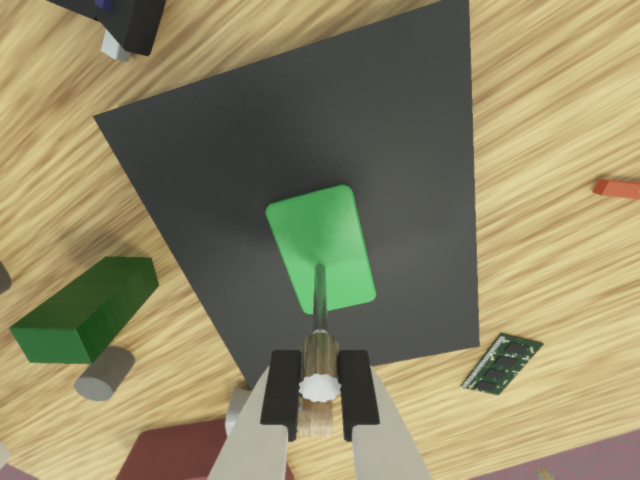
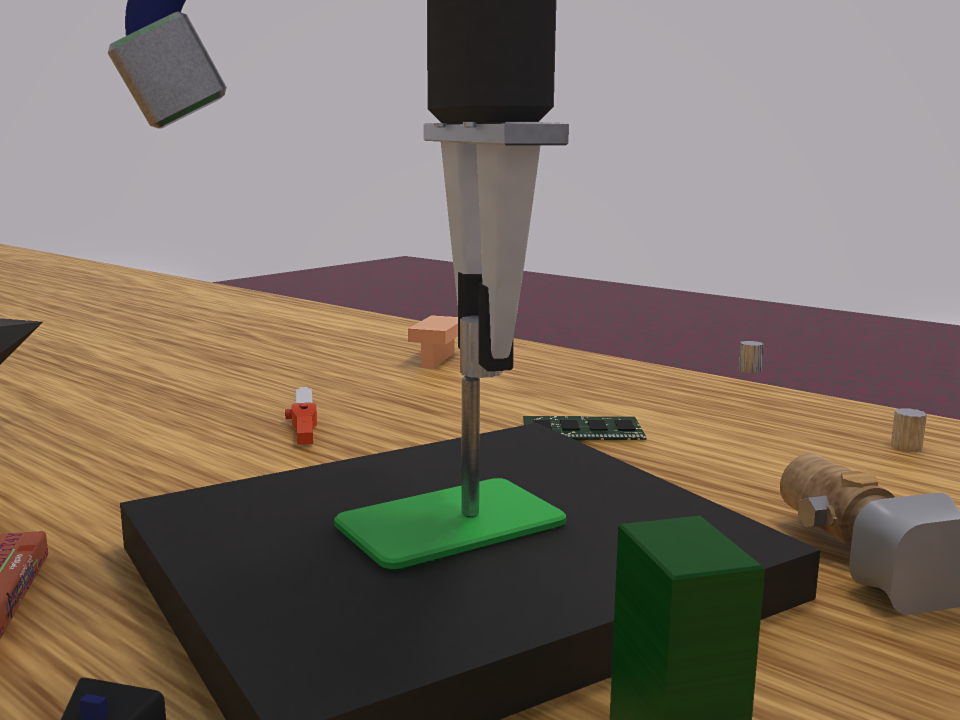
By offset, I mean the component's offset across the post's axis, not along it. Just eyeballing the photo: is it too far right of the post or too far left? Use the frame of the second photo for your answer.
It's too far right.
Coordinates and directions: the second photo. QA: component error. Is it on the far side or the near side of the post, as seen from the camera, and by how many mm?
Far side, 0.9 mm
